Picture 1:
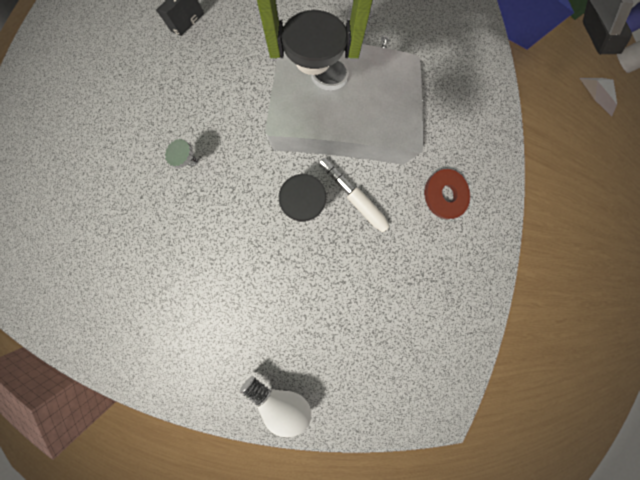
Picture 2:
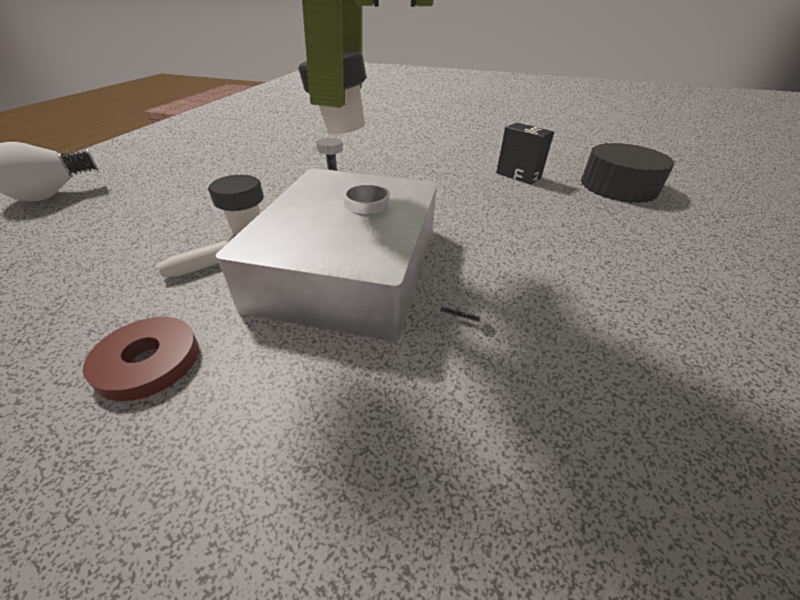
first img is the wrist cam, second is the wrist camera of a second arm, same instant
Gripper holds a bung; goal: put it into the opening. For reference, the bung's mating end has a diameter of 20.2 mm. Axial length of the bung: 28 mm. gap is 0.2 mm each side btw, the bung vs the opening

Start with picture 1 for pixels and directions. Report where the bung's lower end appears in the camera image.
[312, 59]
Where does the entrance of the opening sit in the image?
[330, 71]
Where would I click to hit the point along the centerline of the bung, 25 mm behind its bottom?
[314, 36]
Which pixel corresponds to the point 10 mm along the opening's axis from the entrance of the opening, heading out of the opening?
[331, 62]
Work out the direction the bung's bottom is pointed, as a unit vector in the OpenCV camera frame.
[-0.05, -0.21, 0.98]
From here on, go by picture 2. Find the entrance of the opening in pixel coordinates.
[366, 193]
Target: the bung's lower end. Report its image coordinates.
[346, 127]
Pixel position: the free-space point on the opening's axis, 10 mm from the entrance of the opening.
[365, 173]
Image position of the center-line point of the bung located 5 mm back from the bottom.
[343, 116]
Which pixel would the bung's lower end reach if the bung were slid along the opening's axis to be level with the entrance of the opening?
[350, 182]
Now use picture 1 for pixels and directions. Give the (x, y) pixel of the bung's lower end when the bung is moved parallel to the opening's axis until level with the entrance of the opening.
[312, 84]
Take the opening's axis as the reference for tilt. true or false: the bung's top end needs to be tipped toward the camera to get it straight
false
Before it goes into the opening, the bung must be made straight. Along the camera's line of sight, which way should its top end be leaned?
Away from the camera
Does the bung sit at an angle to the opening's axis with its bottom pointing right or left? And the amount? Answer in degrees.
left, 2 degrees
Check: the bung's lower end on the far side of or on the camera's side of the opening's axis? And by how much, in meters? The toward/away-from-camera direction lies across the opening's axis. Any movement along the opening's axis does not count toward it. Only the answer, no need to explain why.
camera's side, 0.0116 m
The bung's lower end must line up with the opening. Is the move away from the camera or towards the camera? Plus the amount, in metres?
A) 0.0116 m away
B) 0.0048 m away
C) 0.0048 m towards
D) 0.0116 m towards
A
